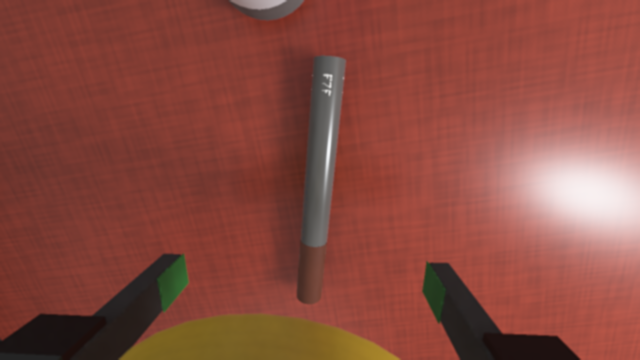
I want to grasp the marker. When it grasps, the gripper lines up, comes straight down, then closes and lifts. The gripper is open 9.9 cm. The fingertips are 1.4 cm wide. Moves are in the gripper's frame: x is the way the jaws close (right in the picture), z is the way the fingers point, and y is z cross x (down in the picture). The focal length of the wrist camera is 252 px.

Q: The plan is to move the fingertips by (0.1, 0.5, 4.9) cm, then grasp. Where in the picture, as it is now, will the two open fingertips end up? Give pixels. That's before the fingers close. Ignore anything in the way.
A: (233, 226) and (396, 231)

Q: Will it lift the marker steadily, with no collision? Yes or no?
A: Yes

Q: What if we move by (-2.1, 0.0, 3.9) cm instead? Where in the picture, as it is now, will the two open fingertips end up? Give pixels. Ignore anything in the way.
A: (188, 225) and (361, 230)

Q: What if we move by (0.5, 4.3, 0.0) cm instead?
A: (208, 347) and (422, 357)

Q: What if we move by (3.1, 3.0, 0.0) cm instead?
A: (261, 328) and (486, 338)

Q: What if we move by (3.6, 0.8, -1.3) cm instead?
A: (262, 312) and (534, 324)

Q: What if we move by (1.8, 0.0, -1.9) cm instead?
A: (207, 302) and (497, 314)

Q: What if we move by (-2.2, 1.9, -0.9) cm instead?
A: (129, 319) and (369, 330)

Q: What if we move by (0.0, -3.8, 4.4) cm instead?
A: (221, 160) and (403, 163)
